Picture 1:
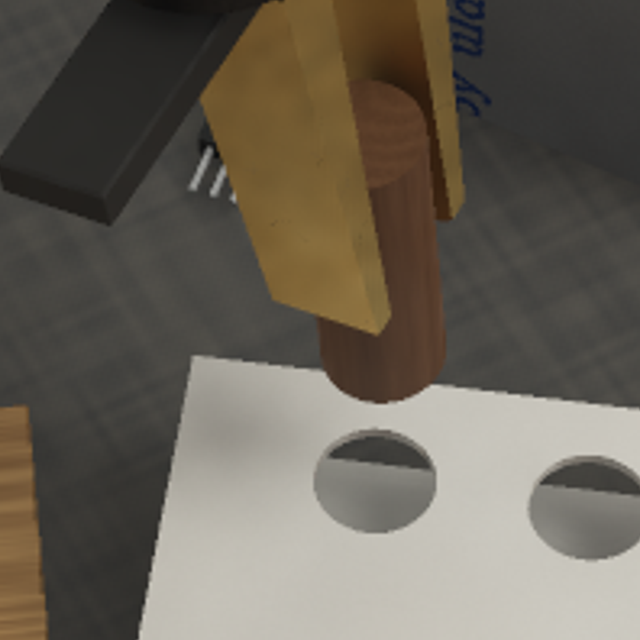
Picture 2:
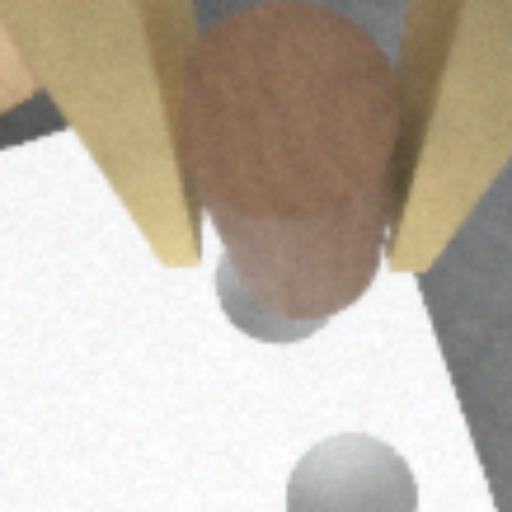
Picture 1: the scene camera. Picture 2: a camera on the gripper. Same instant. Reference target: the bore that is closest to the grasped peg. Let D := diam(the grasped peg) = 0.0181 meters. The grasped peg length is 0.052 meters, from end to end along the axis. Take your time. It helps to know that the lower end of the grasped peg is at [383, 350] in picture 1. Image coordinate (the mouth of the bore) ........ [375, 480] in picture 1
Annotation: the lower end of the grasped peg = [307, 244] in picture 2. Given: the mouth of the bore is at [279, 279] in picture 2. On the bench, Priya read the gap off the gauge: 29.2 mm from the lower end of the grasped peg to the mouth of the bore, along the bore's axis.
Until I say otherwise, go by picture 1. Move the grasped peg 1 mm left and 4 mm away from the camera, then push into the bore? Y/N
No. That move goes the wrong way. Swing the grasped peg's tail end 4.3 degrees right, pivoting on its tip. Move the grasped peg 1 mm left and 4 mm towards the camera. Then push it straight in.
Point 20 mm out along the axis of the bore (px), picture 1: [376, 406]
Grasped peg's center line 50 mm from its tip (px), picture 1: [360, 145]
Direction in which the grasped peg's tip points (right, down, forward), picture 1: [0.08, 0.48, 0.87]
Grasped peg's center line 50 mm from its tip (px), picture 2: [286, 118]
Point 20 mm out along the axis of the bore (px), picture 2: [278, 260]
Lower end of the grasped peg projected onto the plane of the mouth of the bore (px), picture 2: [304, 274]
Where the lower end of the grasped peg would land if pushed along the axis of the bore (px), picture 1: [381, 461]

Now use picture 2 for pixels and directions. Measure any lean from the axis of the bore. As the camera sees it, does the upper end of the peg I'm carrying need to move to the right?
Yes
